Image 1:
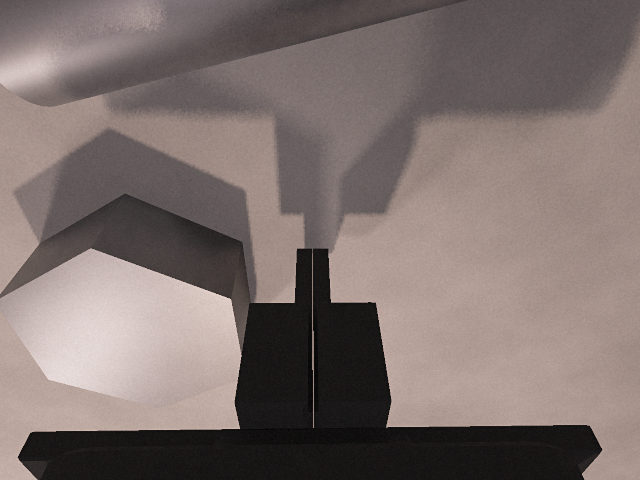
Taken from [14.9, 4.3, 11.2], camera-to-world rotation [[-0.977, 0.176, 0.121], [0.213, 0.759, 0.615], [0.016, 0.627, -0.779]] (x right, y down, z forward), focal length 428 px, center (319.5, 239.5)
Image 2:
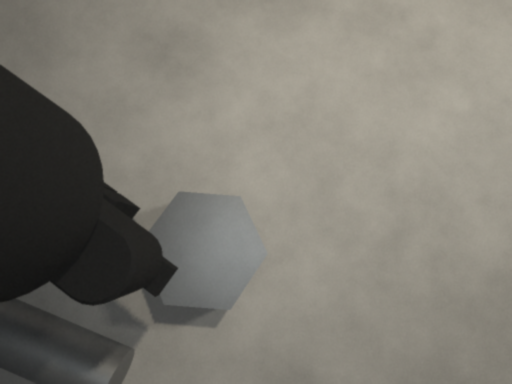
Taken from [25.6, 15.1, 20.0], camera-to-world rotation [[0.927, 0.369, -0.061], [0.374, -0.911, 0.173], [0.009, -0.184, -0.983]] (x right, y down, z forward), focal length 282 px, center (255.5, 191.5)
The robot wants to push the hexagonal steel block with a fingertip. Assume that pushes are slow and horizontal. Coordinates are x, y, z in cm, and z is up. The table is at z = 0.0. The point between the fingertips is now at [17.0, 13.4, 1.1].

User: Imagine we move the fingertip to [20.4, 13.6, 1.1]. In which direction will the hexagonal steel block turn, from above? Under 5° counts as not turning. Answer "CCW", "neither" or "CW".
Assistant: neither

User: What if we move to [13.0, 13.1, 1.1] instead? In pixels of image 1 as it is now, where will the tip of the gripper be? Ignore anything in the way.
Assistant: [436, 241]

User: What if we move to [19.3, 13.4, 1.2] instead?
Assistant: [242, 285]

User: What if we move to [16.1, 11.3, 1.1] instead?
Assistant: [326, 215]
